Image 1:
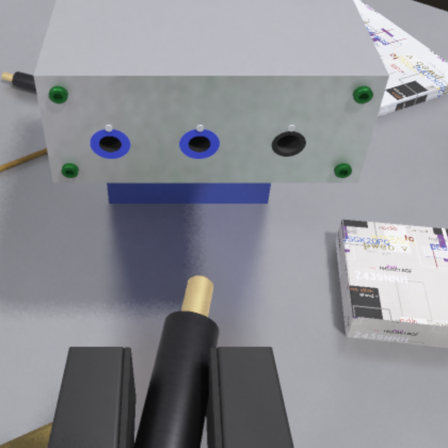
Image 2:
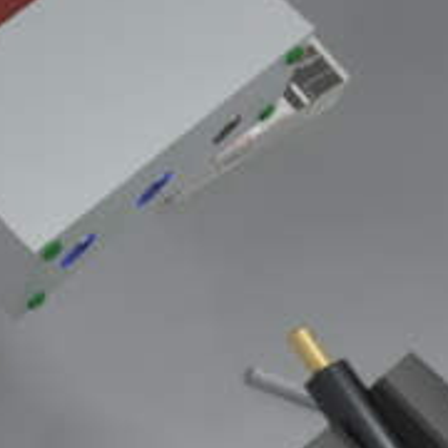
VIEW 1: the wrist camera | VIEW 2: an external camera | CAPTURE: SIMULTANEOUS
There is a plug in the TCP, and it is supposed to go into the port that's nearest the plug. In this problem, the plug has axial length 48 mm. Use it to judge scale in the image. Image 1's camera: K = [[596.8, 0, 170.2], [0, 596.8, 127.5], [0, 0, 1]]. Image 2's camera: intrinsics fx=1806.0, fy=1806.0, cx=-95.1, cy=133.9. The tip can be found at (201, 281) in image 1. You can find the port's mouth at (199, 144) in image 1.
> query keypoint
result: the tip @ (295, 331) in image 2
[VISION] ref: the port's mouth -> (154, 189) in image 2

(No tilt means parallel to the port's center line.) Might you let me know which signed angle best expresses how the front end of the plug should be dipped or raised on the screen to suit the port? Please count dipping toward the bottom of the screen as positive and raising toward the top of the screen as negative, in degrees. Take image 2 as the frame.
+11°

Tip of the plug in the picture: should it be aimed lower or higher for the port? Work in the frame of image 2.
lower

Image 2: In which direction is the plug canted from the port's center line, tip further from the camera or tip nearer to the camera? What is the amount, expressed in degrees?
further, 6°

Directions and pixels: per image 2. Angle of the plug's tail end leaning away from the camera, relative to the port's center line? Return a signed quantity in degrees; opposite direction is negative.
-6

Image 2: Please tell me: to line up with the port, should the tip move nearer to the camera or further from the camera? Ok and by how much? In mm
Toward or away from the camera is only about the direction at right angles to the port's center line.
further, 2.1 mm
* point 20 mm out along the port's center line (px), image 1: (202, 199)
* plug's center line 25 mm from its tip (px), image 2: (363, 427)
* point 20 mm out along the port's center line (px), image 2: (216, 250)
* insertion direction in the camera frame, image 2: [-0.66, -0.68, 0.32]
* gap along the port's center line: 45.0 mm
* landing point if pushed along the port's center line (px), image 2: (151, 189)
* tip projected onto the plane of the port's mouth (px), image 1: (194, 139)

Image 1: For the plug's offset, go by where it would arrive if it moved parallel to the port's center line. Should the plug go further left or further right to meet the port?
right

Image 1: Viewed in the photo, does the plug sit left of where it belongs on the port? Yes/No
Yes
